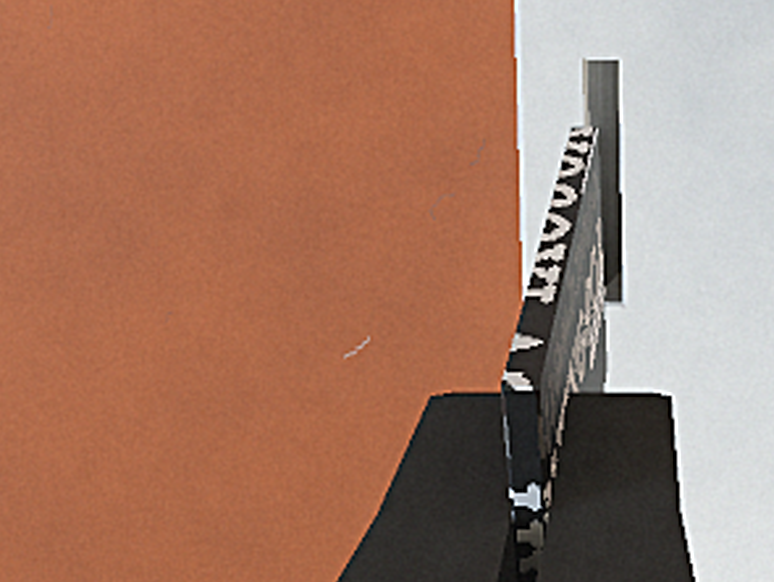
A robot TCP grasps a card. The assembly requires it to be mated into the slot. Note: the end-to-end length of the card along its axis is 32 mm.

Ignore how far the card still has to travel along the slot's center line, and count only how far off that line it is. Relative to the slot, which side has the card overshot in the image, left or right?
Right

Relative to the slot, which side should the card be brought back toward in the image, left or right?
Left

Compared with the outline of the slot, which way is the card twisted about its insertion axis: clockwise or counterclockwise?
It's twisted clockwise.

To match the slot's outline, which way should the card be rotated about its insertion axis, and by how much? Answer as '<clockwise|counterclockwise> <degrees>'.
counterclockwise 2

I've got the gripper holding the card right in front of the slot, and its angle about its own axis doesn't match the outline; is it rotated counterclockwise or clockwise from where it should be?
It's rotated 2° clockwise from where it should be.

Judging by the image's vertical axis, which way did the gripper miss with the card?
Down

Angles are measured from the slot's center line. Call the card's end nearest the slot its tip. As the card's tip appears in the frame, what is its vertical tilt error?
Tip tilted up

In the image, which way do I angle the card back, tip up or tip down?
Tip down

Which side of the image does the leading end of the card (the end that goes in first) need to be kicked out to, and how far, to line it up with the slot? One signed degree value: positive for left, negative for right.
-8°

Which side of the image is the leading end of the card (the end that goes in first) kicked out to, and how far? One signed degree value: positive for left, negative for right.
8°
